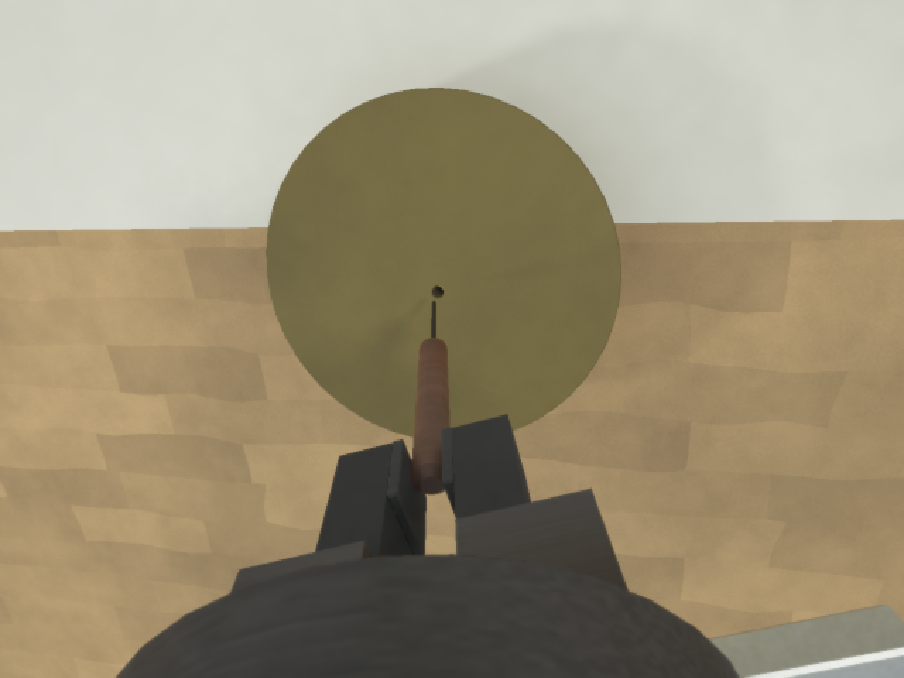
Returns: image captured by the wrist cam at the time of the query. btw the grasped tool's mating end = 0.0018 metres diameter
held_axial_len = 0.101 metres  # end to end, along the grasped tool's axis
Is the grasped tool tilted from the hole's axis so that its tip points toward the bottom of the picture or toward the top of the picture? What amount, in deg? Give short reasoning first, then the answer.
Tip at x=434, y=300
50 mm back along its center line: x=433, y=366
If it were straight, that would be at x=399, y=349
The difference has a component of 16.7 px toward the bottom of the picture
At about 3.17 px/mm, that's 16.7 / 3.17 = 5.3 mm
Its rear end leans asin(5.3 / 50) = 6° that way, so its tip points toward the top of the picture
Answer: 6° up
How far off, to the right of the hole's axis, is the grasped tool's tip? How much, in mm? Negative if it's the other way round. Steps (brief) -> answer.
Tip at x=434, y=300, hole at x=437, y=292
Gap along the axis ≈ 11.2 mm
Pushed straight in, it lands at x=439, y=292
Its miss has a component of 2.1 px right
Scale that way ≈ 2.5 px/mm
Offset = 2.1 / 2.5 = 0.8 mm
Answer: 0.8
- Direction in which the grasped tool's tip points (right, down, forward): [-0.02, -0.45, 0.89]
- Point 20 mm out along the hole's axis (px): x=426, y=307
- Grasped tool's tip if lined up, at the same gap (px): x=431, y=300
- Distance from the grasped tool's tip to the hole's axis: 0.8 mm
